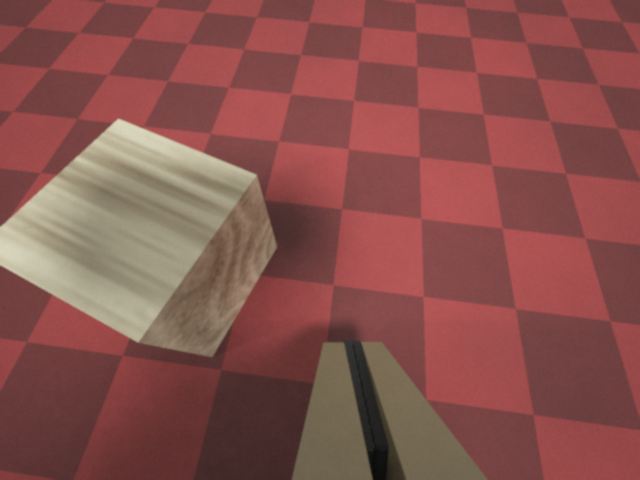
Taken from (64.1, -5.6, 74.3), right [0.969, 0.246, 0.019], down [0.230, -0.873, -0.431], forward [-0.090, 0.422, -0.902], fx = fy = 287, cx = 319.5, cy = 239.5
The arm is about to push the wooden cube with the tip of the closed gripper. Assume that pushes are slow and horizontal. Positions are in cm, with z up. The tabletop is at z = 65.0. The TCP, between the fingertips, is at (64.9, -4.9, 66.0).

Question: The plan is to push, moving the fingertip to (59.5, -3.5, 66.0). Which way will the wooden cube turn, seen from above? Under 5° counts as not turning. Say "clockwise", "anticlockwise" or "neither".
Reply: neither

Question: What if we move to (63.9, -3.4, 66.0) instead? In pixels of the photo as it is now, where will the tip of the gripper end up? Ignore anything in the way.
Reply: (329, 296)

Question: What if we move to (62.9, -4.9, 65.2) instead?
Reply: (282, 341)
